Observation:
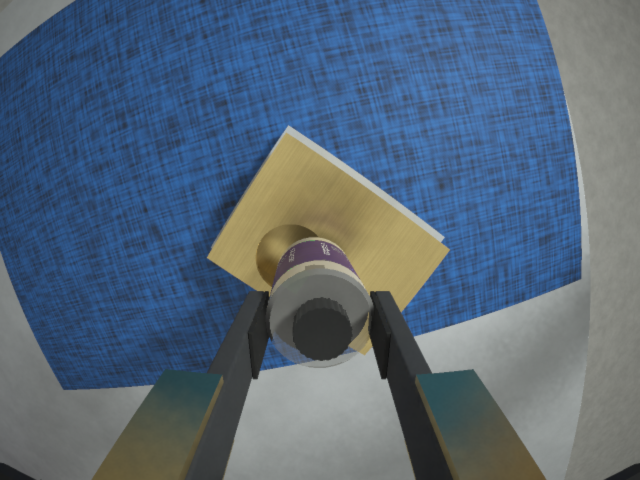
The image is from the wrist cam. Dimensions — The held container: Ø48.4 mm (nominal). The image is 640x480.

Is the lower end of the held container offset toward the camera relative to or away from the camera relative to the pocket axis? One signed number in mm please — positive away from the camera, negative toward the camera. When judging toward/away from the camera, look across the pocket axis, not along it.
2.9
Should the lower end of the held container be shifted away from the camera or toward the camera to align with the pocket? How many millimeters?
Toward, 2.9 mm
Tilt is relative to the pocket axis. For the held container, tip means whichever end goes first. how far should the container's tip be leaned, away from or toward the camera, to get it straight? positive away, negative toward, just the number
-4°
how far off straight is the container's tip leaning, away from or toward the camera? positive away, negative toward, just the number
+4°
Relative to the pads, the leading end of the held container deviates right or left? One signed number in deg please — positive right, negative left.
-3
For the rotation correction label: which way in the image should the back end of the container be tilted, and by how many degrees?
Left, 3°
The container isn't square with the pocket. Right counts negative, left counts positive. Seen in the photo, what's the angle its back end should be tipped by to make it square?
3°
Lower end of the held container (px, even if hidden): (313, 272)
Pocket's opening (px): (291, 259)
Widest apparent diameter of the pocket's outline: 72 px
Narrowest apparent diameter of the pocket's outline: 68 px
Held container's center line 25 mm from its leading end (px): (315, 284)
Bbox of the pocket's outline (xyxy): [255, 224, 327, 293]
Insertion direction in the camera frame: [0.00, -0.24, 0.97]
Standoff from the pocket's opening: 11.4 mm
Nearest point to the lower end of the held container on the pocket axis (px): (289, 264)
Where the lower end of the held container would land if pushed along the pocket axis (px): (314, 267)
